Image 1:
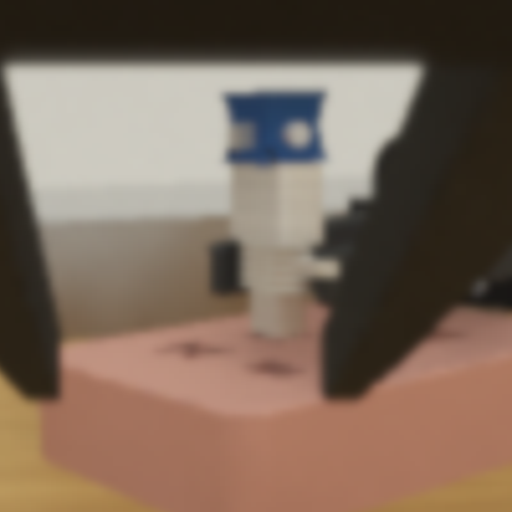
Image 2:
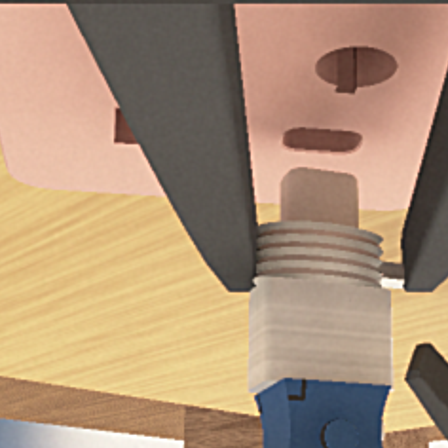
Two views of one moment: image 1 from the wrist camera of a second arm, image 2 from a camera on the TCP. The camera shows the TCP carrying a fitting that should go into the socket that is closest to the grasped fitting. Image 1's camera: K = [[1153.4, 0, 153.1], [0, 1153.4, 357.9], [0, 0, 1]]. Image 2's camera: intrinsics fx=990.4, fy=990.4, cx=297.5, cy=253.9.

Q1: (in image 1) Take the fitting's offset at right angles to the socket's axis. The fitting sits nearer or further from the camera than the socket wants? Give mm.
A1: Further, 1.6 mm.
